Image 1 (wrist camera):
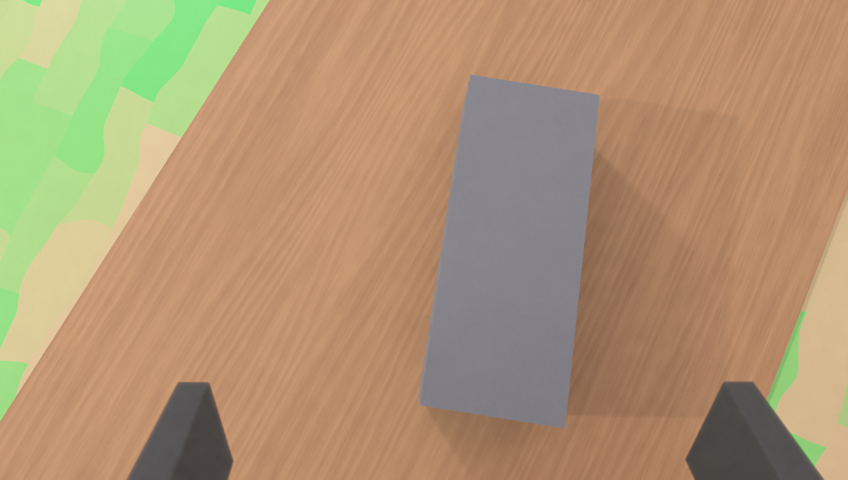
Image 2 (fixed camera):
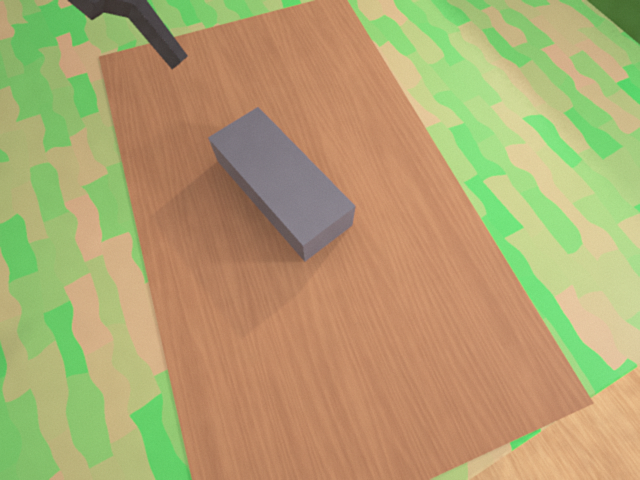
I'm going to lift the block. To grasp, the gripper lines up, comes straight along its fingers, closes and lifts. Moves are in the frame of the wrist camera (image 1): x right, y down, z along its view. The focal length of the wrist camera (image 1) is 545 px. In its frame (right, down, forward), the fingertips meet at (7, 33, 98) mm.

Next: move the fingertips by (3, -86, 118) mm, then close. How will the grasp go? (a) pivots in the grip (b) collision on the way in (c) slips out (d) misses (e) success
b

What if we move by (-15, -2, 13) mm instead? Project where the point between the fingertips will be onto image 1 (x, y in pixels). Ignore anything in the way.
(386, 391)

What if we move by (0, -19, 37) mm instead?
(453, 296)

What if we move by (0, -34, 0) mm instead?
(465, 234)
